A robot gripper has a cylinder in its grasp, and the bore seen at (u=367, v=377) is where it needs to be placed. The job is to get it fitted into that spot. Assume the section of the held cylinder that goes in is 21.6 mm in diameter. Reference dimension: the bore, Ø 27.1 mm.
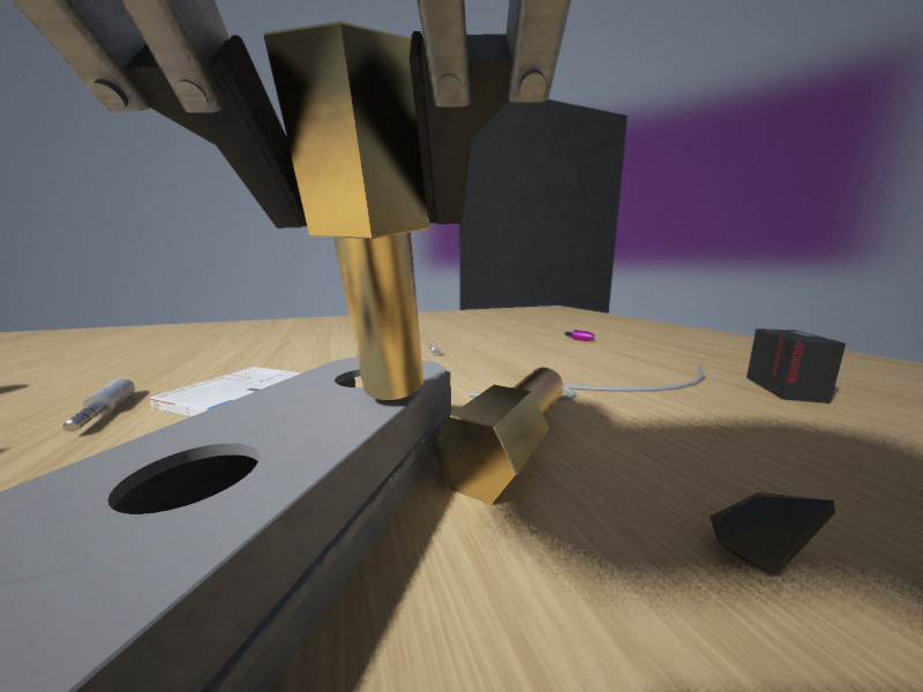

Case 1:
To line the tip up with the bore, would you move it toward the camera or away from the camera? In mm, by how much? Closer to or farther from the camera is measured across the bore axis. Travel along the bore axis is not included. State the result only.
27 mm away
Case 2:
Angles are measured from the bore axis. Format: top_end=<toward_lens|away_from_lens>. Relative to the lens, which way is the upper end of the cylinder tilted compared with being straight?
top_end=toward_lens
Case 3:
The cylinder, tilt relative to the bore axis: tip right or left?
right
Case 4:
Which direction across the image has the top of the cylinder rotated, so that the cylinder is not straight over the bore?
Left
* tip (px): (394, 385)
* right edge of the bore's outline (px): (399, 374)
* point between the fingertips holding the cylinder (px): (371, 212)
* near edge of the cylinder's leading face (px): (396, 400)
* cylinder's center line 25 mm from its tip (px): (385, 323)
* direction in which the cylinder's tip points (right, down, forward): [0.02, 0.87, 0.48]
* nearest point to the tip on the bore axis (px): (366, 367)
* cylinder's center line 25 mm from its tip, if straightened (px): (391, 317)
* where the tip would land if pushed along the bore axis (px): (395, 396)
